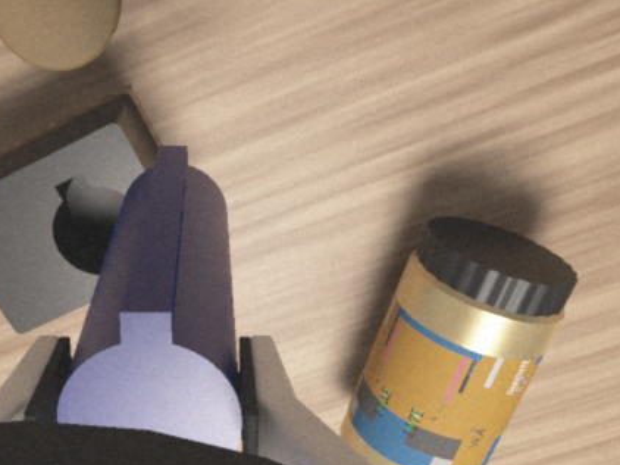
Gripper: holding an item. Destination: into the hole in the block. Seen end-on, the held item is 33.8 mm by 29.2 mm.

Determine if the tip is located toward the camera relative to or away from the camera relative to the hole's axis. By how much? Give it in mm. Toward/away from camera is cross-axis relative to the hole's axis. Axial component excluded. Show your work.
Tip at (174, 215), hole at (99, 232)
Gap along the axis ≈ 48.5 mm
Pushed straight in, it lands at (180, 161)
Its miss has a component of 87.1 px toward the camera
Scale that way ≈ 2.84 px/mm
Offset = 87.1 / 2.84 = 30.7 mm
Answer: 30.7 mm toward
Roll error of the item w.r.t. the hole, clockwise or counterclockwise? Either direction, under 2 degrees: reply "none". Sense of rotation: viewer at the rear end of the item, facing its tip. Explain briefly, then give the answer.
Across its tip, its midline runs from (122, 215) to (227, 215)
Matched to the hole, that would run from (128, 237) to (221, 192)
So it's rolled about 26° clockwise
Answer: clockwise
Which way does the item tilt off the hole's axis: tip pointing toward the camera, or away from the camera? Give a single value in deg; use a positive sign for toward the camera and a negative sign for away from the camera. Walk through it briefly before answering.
If it were straight, the item would be seen about 21° from end-on
It's seen about 18° from end-on
Its rear end leans 21 - 18 = 3° toward the camera, so its tip points away from the camera
Answer: -3
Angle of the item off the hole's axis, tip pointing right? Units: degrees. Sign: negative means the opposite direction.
1
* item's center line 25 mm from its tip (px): (170, 246)
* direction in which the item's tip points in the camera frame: [0.00, -0.43, 0.90]
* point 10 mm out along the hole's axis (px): (96, 243)
